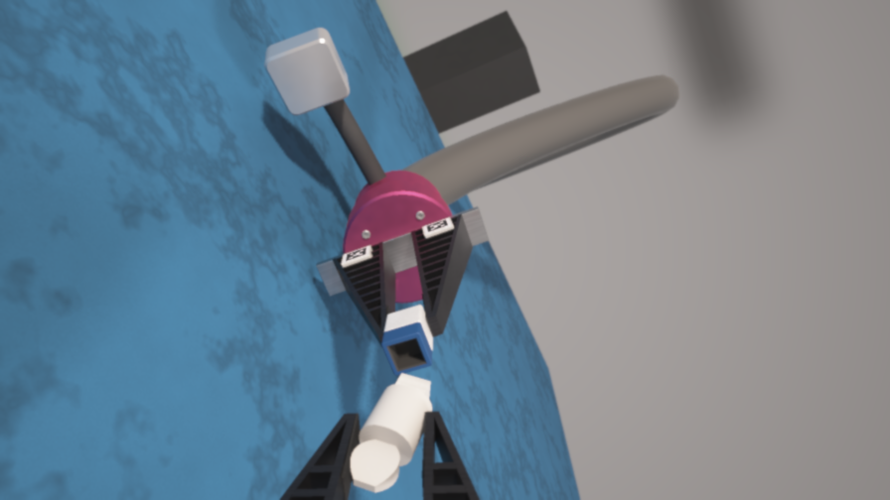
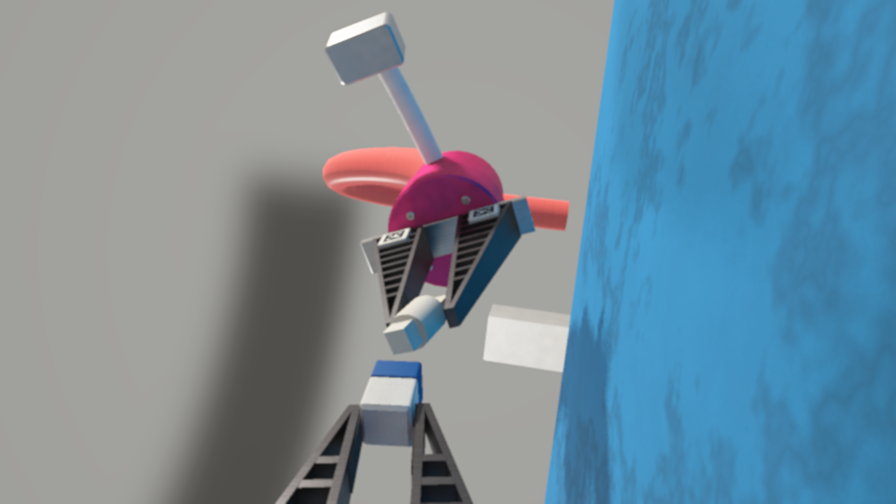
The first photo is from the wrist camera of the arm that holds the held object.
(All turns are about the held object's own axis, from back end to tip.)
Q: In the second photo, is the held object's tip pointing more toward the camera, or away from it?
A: toward

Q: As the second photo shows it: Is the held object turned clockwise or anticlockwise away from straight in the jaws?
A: anticlockwise

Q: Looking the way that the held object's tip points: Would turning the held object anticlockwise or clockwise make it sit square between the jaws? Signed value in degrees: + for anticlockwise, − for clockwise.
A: 6

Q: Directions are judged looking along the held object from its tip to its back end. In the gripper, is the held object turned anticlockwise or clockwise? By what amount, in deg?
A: 6° anticlockwise

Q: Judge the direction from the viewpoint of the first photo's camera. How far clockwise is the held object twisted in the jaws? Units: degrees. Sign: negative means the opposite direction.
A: 6
